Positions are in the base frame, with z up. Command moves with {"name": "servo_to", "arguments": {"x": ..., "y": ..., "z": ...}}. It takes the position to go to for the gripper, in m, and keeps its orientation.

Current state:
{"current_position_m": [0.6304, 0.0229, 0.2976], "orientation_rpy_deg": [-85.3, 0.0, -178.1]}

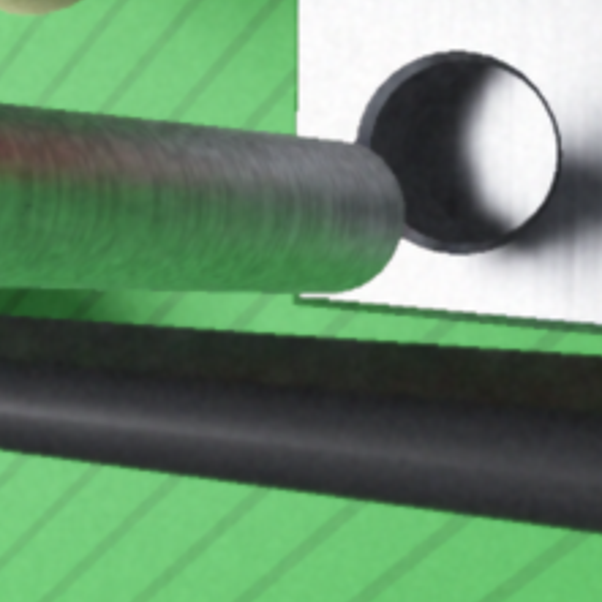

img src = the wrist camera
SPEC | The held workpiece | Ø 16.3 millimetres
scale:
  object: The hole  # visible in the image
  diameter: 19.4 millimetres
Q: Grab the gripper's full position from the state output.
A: [0.6304, 0.0229, 0.2976]
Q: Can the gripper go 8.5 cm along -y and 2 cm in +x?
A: {"name": "servo_to", "arguments": {"x": 0.6504, "y": -0.0621, "z": 0.2976}}
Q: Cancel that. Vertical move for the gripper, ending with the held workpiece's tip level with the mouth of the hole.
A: {"name": "servo_to", "arguments": {"x": 0.6304, "y": 0.0229, "z": 0.2844}}
